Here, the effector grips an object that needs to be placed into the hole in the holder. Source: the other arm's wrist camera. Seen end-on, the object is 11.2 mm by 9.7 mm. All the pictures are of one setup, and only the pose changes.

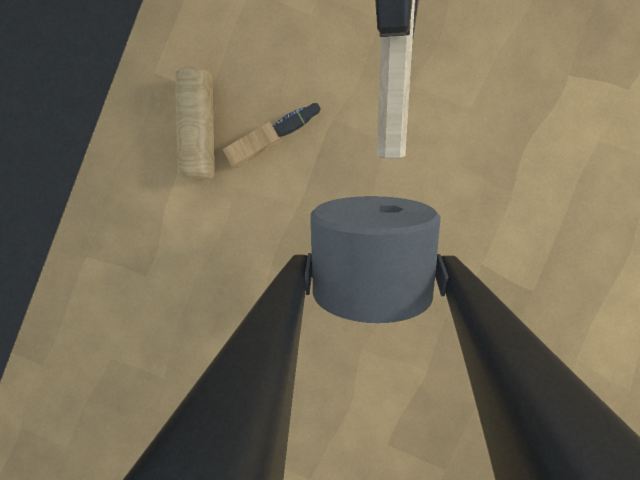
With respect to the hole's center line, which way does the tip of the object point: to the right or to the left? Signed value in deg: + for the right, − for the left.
0

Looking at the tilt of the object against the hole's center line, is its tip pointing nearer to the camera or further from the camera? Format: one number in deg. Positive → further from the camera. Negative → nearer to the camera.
0

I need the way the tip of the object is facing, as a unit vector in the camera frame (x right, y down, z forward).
[0.01, 0.94, 0.34]

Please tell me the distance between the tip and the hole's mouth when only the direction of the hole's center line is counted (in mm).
21.3 mm

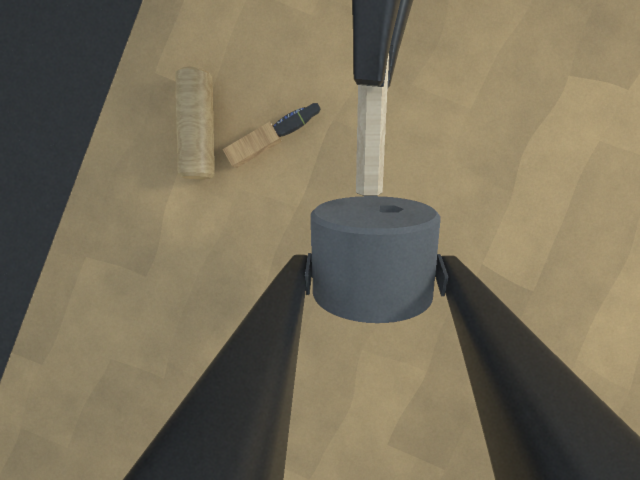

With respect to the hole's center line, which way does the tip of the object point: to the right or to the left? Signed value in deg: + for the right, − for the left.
-1

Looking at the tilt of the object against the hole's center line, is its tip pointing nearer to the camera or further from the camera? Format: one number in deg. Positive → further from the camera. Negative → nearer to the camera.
+1

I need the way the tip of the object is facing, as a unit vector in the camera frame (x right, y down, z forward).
[0.00, 0.94, 0.35]

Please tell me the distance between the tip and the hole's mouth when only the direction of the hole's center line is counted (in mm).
5.7 mm

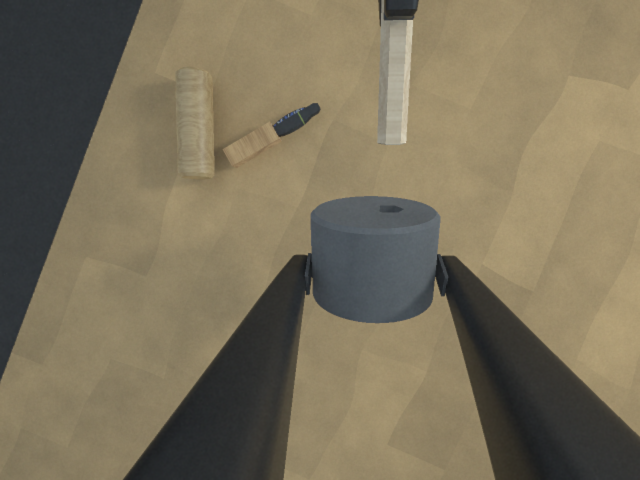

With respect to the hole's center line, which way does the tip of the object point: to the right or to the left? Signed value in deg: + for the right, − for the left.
0

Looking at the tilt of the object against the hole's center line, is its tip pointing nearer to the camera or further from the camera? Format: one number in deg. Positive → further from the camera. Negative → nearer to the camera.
0

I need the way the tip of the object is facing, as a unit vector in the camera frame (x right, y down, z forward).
[0.01, 0.94, 0.34]

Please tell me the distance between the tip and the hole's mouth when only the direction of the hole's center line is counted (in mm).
26.3 mm

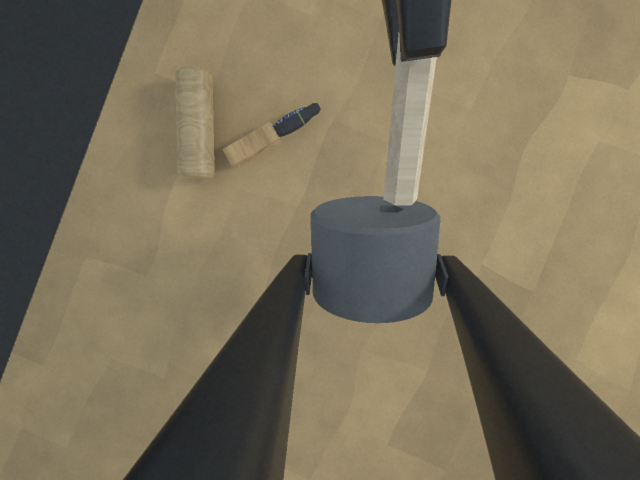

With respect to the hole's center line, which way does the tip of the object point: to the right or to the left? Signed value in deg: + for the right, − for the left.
-3

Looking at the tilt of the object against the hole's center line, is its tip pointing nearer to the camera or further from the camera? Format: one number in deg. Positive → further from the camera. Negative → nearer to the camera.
+8

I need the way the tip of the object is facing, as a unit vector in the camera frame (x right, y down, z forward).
[-0.02, 0.88, 0.47]

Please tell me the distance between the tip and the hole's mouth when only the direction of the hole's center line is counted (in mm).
10.7 mm
